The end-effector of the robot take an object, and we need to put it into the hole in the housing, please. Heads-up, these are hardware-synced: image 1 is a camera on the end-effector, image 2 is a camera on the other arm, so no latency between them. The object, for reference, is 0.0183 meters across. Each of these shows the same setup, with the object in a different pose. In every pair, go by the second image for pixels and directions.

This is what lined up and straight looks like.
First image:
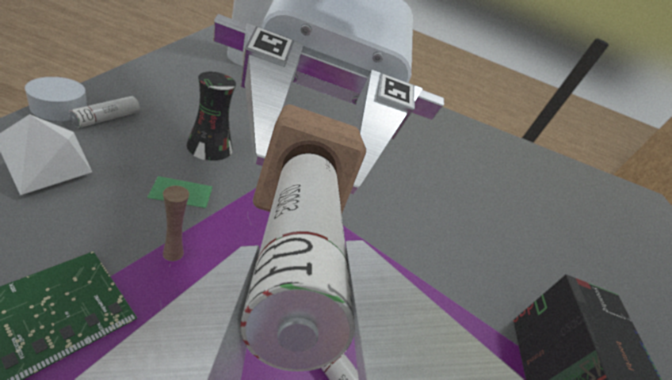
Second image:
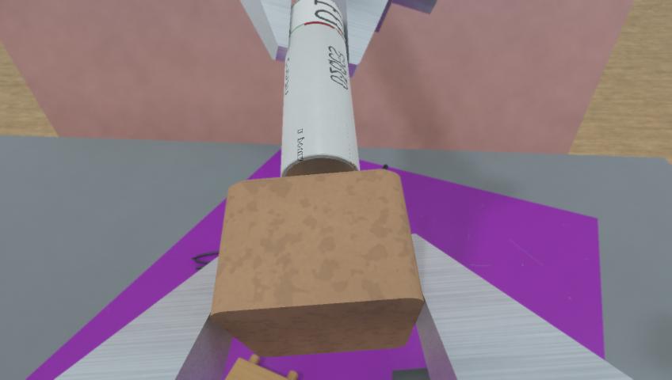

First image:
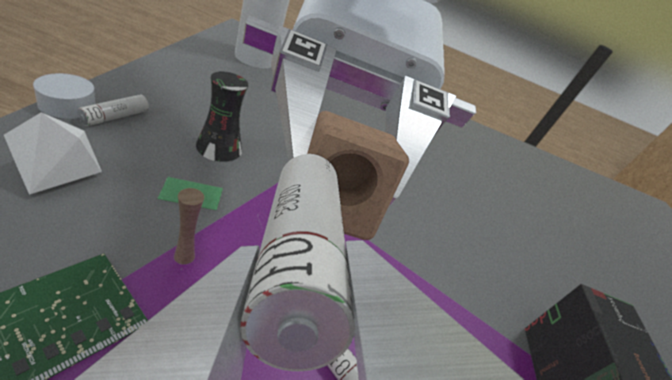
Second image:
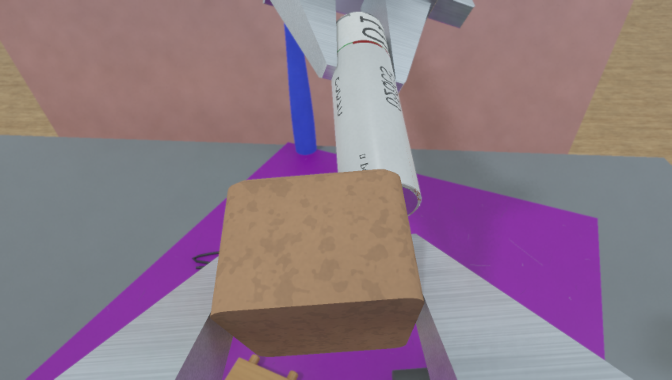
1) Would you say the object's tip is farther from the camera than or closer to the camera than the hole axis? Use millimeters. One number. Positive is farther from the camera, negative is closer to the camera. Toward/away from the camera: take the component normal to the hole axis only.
3.6
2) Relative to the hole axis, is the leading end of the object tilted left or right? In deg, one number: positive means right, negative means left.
0
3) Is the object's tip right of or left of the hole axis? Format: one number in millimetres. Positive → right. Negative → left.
13.1
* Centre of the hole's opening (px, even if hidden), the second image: [321, 209]

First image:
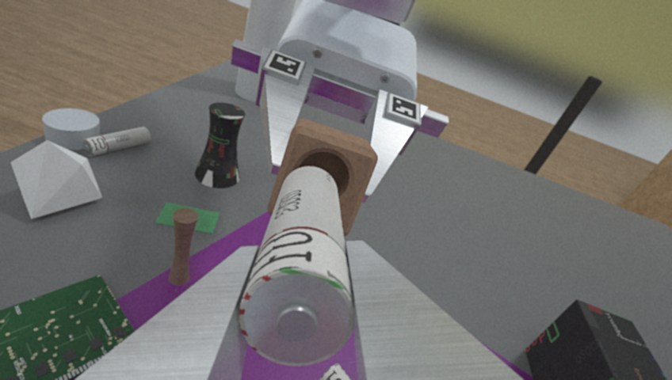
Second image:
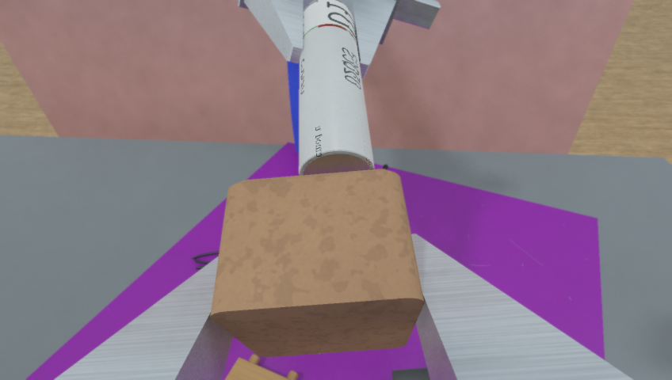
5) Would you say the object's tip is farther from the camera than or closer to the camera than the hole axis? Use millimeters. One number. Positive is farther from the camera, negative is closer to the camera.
2.9
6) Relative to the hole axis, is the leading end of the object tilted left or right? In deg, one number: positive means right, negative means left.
0
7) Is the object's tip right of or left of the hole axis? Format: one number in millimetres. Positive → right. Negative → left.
3.9
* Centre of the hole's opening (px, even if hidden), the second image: [321, 209]

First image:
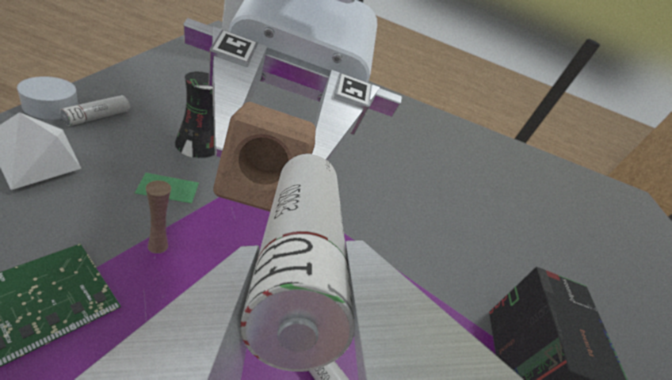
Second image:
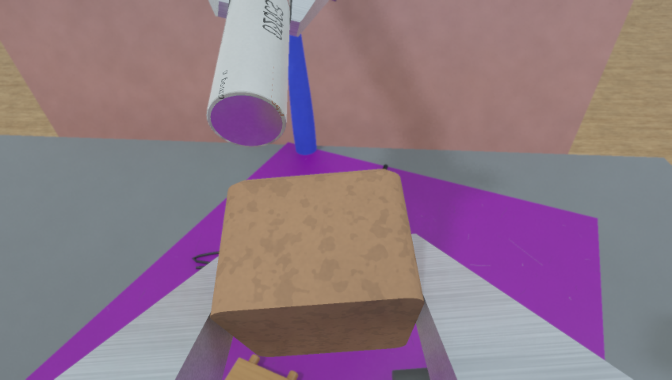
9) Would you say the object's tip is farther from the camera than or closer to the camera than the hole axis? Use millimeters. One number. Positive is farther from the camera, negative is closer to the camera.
-3.5
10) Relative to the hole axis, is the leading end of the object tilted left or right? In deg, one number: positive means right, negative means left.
0
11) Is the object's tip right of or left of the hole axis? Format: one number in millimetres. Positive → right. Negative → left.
-17.4
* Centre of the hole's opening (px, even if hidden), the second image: [321, 209]
